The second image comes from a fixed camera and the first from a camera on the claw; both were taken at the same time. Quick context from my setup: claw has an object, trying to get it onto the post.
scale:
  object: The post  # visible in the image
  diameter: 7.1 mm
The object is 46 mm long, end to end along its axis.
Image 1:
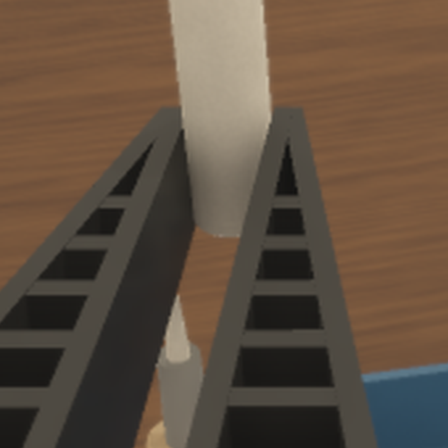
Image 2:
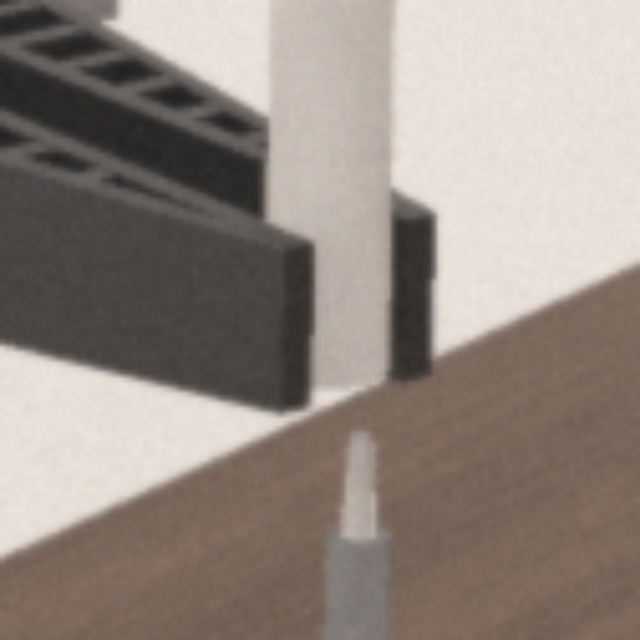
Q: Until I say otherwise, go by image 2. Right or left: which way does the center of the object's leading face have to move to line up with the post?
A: Right
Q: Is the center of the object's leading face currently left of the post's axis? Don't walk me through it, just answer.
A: Yes
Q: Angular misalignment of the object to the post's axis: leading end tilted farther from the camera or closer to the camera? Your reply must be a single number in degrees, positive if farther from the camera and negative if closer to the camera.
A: 0
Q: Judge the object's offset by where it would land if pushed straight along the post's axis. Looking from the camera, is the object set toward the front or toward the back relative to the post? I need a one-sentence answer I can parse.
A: It is set toward the front.
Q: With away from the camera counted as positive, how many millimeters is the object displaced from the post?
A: -10 mm
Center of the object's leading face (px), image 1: x=236, y=215
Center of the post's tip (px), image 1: x=170, y=297
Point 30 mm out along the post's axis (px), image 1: x=146, y=111
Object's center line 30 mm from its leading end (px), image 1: x=218, y=21
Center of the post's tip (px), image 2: x=360, y=435
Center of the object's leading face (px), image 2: x=327, y=369
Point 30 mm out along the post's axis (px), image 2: x=365, y=144
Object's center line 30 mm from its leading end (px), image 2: x=331, y=69
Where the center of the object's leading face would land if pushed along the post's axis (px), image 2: x=325, y=470
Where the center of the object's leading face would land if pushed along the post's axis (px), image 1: x=242, y=275
